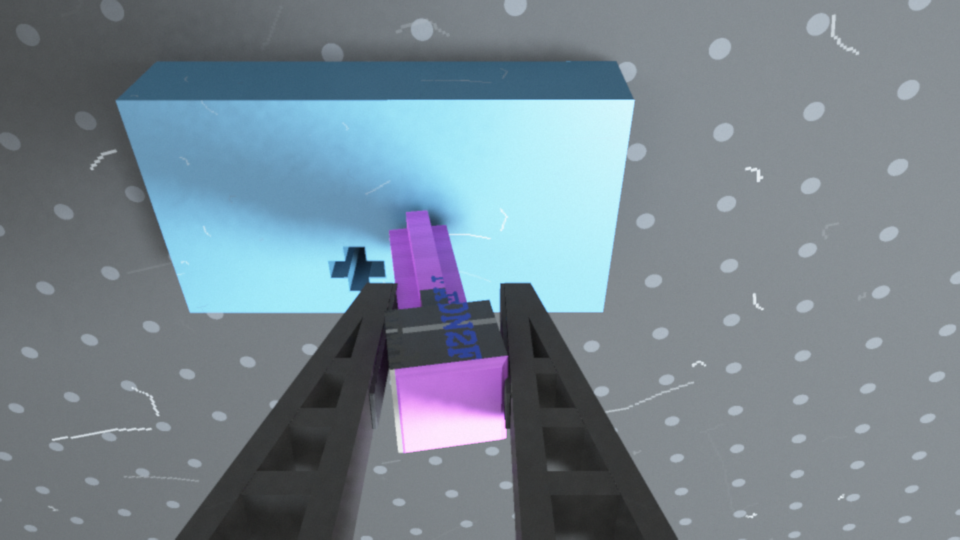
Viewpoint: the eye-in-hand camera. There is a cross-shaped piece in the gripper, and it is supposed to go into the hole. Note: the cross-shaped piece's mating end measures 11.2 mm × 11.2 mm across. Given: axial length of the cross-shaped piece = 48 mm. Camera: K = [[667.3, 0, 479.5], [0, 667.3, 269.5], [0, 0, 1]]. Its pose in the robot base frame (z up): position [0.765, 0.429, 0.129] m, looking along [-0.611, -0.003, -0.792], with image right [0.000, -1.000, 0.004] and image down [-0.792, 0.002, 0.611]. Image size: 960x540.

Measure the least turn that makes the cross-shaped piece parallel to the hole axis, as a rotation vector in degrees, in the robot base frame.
[-10, -4, 0]
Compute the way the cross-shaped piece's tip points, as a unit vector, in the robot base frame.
[-0.07, 0.17, -0.98]
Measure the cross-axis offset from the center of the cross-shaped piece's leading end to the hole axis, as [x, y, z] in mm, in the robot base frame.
[-10.1, 13.5, 0.0]
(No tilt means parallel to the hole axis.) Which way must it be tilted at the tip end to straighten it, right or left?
right
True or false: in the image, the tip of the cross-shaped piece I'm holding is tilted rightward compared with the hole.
False
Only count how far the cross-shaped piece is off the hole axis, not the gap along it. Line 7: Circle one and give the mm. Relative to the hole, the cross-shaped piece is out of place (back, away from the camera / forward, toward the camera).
Forward, toward the camera, 12.9 mm
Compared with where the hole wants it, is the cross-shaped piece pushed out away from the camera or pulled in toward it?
Pulled in
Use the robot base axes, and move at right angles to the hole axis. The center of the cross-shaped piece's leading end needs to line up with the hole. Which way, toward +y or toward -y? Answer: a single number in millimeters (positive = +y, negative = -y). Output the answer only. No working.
13.5
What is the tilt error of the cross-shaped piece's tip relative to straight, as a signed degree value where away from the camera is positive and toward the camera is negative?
+6°
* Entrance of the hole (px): (356, 269)
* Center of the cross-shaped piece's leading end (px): (418, 236)
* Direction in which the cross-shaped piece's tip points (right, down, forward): [-0.17, -0.54, 0.82]
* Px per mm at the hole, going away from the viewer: 3.8
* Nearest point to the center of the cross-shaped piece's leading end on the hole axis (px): (355, 277)
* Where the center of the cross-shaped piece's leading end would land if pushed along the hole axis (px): (419, 229)
